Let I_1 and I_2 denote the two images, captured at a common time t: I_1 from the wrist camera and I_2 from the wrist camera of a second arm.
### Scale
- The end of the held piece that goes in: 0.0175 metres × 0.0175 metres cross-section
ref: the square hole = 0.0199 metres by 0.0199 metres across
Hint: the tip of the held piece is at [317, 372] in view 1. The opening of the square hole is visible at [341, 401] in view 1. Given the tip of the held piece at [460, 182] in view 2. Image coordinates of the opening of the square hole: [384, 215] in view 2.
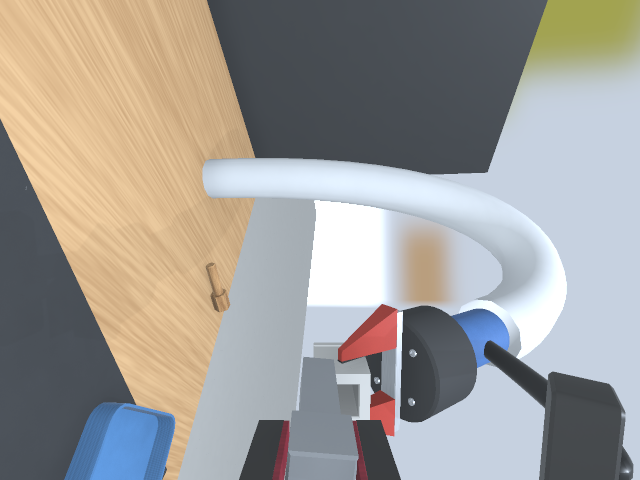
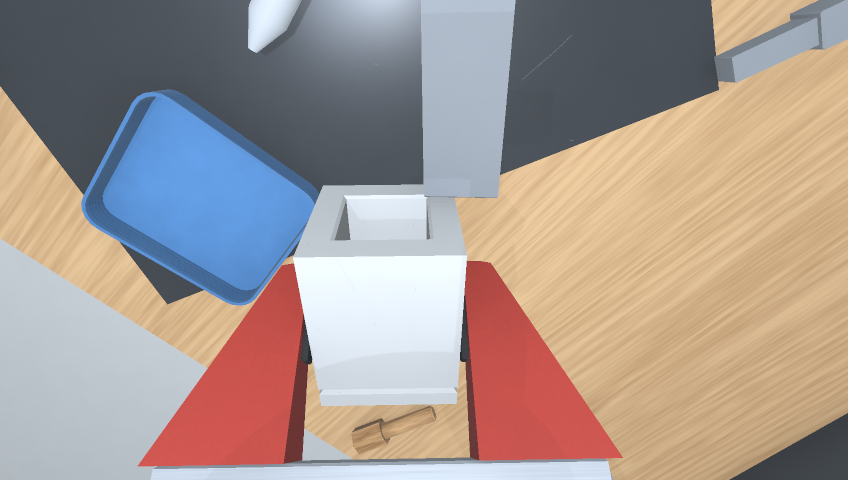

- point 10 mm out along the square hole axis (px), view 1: [342, 411]
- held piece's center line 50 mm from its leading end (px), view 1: [318, 432]
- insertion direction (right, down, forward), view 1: [-0.01, -0.11, 0.99]
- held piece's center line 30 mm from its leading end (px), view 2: [465, 55]
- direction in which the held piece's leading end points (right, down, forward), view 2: [0.02, 0.84, 0.54]
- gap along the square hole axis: 1.5 mm
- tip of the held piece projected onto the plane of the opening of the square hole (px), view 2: [460, 187]
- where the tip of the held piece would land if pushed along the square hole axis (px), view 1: [317, 370]

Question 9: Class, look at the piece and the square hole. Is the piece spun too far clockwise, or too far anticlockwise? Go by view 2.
clockwise

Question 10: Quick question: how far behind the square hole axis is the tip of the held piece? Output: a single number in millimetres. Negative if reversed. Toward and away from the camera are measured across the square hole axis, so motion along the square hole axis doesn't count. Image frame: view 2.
+15.1

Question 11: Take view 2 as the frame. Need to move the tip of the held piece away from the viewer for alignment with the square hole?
no

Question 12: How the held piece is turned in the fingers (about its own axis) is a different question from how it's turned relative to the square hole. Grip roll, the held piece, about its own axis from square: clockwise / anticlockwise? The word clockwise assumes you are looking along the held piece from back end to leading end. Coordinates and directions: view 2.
clockwise

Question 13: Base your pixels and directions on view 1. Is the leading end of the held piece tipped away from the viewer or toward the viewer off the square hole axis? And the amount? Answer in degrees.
toward, 1°

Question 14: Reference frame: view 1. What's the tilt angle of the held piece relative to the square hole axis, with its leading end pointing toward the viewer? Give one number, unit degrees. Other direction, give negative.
+1
